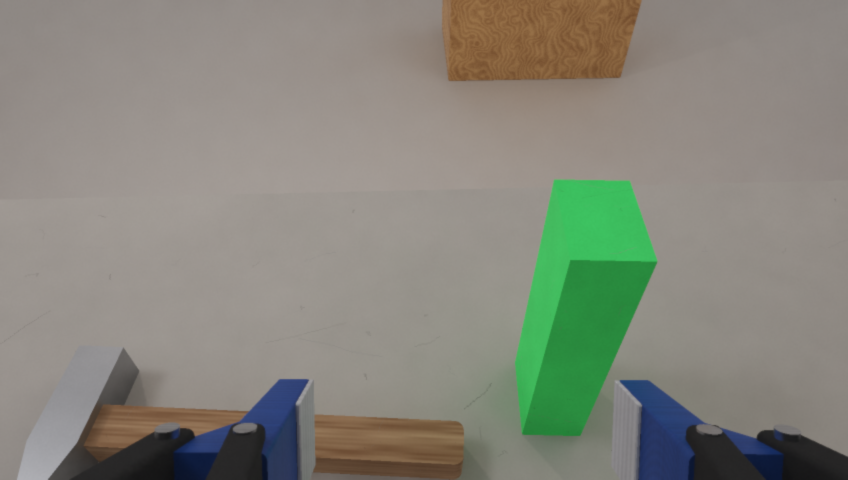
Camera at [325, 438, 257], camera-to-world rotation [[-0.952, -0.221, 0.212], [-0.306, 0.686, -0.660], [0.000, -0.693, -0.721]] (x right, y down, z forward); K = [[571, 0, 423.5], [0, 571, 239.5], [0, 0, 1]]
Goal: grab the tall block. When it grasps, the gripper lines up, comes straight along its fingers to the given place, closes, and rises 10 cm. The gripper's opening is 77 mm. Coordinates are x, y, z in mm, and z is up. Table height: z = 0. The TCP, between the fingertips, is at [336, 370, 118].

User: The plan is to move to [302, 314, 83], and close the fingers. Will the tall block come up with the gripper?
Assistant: No
